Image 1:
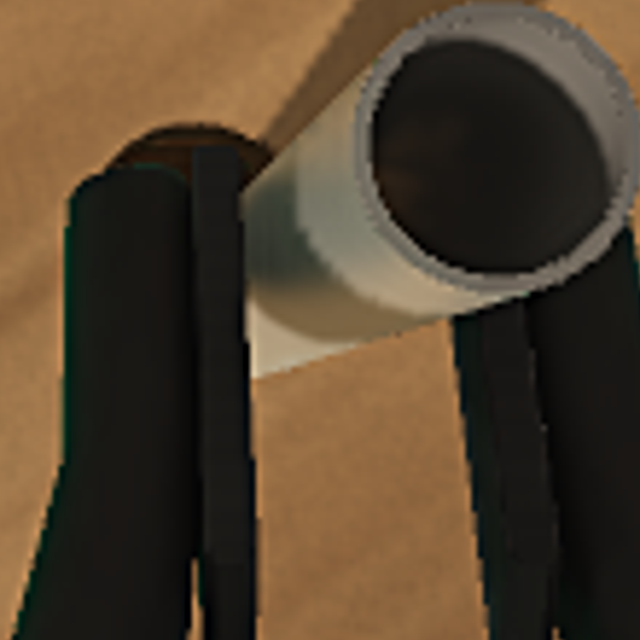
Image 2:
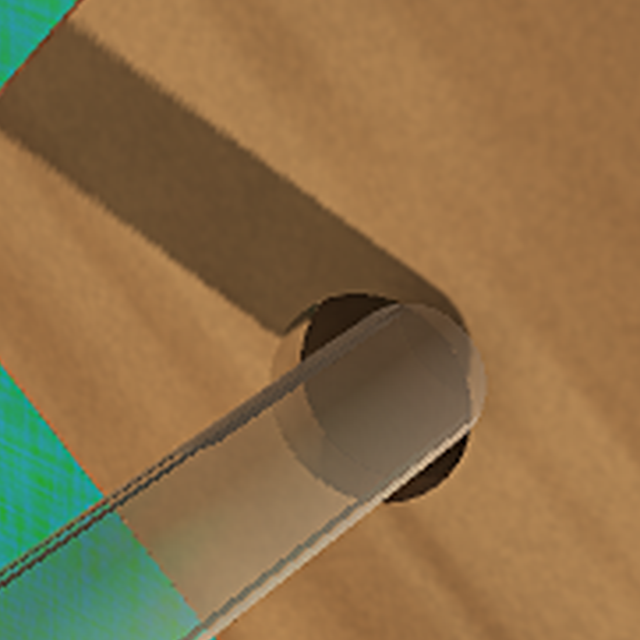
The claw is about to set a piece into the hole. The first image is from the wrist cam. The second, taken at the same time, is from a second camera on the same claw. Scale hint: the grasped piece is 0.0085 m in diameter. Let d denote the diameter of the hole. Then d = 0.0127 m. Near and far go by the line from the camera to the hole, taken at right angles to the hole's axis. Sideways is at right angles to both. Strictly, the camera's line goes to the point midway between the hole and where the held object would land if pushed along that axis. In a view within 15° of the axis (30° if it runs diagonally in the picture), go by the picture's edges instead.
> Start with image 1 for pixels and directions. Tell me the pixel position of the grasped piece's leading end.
(242, 301)

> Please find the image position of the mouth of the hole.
(199, 232)

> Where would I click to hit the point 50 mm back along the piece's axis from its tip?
(333, 245)

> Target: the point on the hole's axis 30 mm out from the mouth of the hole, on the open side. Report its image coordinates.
(238, 202)

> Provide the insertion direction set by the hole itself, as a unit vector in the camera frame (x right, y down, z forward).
[-0.04, 0.09, 0.99]

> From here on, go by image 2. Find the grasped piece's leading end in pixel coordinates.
(414, 377)

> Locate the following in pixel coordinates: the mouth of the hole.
(368, 400)

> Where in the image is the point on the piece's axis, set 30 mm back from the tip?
(122, 594)

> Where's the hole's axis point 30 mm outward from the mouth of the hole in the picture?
(88, 616)

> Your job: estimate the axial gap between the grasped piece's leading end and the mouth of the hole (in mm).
2 mm

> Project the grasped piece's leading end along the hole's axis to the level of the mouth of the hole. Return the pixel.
(427, 367)

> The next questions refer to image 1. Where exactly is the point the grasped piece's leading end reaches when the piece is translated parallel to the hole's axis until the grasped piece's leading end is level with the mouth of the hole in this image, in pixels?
(239, 302)

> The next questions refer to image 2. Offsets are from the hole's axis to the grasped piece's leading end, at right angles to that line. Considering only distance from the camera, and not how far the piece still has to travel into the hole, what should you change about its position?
Move it farther from the camera

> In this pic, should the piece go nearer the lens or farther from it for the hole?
Farther

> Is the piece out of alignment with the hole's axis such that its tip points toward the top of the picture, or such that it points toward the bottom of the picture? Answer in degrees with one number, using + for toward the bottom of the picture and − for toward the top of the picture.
0.8

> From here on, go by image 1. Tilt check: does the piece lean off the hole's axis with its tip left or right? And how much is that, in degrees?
Left, 0.3 degrees
